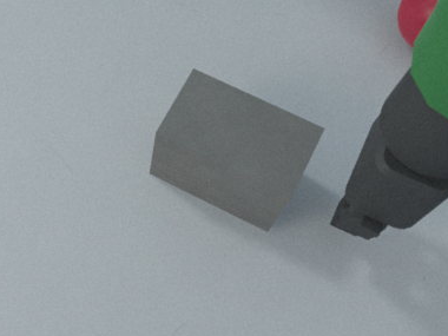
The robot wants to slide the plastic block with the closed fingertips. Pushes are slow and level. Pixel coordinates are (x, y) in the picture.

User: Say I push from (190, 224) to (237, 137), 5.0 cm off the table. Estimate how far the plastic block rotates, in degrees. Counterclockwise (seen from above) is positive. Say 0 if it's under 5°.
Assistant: 0
